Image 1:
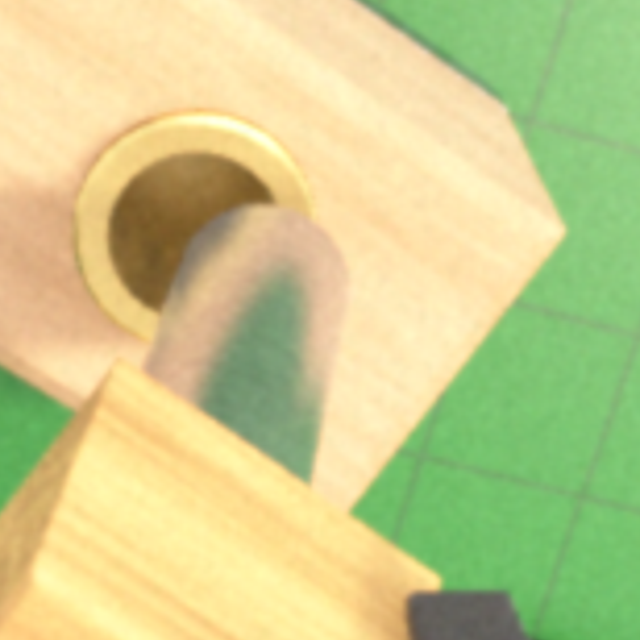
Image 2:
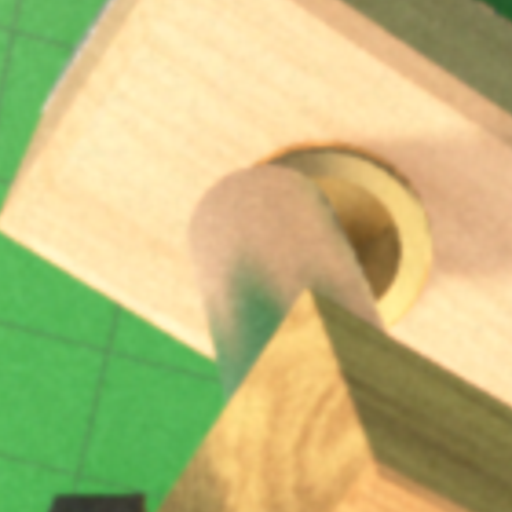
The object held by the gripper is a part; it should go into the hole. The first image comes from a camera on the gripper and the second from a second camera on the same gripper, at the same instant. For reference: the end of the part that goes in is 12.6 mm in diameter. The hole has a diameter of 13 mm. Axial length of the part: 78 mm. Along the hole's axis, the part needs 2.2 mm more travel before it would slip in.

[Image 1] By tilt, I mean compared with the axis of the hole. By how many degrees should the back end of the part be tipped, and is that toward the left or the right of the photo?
9°, toward the right.
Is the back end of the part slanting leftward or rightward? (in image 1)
It slants leftward.
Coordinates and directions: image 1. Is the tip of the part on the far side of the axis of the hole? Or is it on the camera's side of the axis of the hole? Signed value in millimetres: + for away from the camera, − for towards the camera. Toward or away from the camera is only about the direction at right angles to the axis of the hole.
3
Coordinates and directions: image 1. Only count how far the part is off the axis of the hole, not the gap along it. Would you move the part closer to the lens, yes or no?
Yes
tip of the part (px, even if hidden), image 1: [266, 280]
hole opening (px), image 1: [195, 237]
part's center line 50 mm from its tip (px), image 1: [177, 585]
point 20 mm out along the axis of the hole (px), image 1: [205, 334]
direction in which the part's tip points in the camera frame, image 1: [0.10, -0.46, 0.88]
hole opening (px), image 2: [324, 250]
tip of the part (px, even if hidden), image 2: [261, 232]
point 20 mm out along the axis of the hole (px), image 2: [319, 342]
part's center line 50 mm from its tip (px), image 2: [350, 486]
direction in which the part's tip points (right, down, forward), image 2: [-0.21, -0.44, 0.87]
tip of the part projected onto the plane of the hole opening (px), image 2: [262, 223]
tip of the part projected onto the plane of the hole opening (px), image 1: [265, 270]
